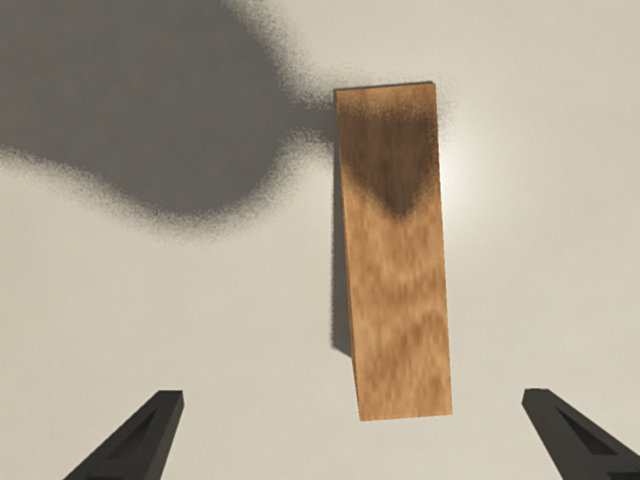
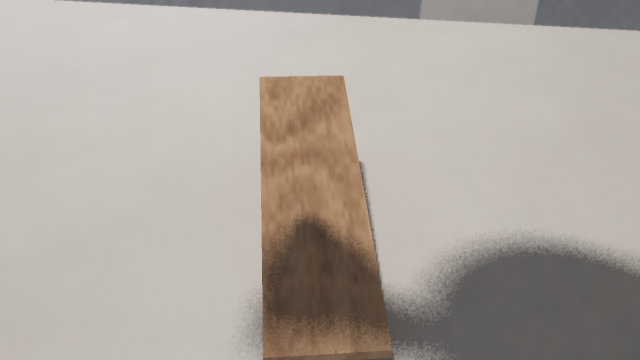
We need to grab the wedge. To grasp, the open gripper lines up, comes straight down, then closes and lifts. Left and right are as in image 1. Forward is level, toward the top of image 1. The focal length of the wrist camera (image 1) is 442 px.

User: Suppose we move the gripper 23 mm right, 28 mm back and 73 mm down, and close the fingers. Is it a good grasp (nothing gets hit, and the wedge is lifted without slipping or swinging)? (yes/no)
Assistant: yes
